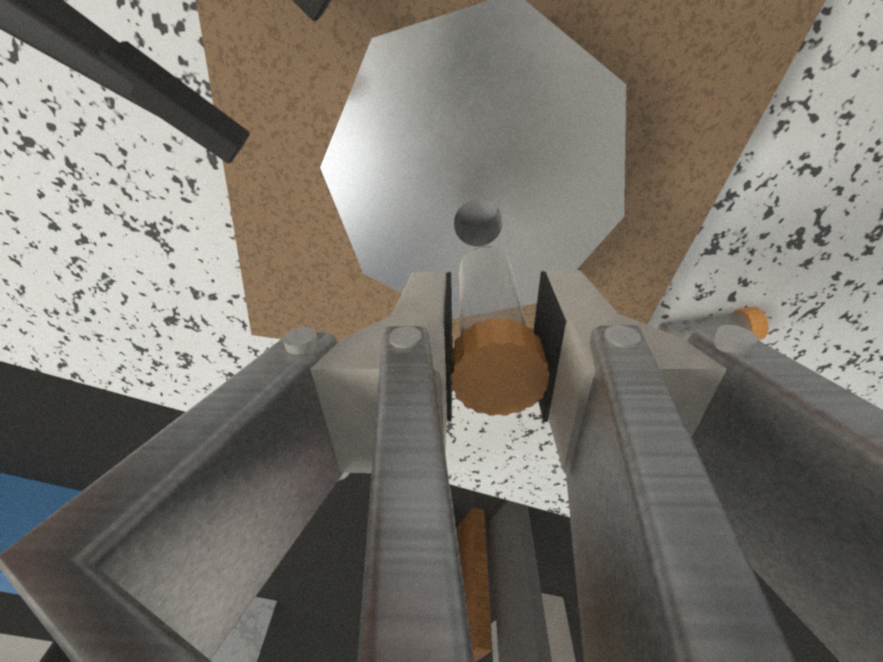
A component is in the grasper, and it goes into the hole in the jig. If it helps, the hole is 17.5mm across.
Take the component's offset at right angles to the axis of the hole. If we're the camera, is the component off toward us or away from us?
away from us

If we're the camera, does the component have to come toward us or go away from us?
toward us

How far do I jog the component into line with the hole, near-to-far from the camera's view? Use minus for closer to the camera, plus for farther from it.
-1 mm
